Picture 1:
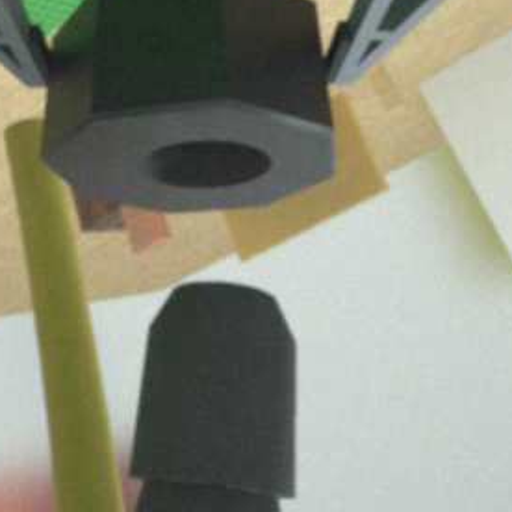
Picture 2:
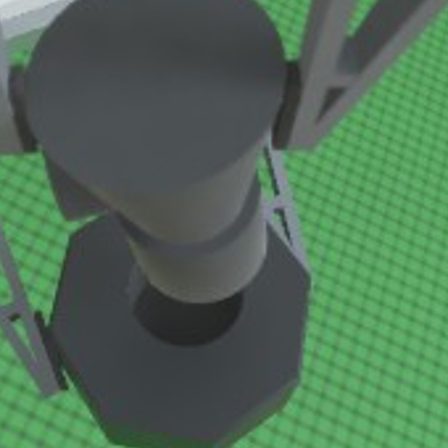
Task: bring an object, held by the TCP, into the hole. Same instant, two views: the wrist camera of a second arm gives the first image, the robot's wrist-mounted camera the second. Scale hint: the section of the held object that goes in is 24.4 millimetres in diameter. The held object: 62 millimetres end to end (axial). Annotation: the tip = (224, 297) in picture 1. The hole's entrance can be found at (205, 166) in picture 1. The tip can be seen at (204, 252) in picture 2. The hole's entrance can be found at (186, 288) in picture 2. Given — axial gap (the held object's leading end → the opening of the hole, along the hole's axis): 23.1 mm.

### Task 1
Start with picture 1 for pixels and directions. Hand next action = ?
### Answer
Swing the object's rear end 6.7° right and 6.0° away from the camera, pivoting on its tip. Shift the object 0.0025 m left and 0.0014 m toward the camera. Then push it straight in.
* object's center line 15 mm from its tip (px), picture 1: (217, 395)
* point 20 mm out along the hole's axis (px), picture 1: (208, 277)
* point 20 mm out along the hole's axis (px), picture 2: (188, 256)
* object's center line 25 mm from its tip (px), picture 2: (187, 194)
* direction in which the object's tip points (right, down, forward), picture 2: [0.18, 0.53, 0.83]
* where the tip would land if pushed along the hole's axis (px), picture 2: (199, 289)
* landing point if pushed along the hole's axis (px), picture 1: (218, 168)

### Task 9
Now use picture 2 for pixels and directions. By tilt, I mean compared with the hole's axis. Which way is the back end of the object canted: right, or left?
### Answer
It's canted left.
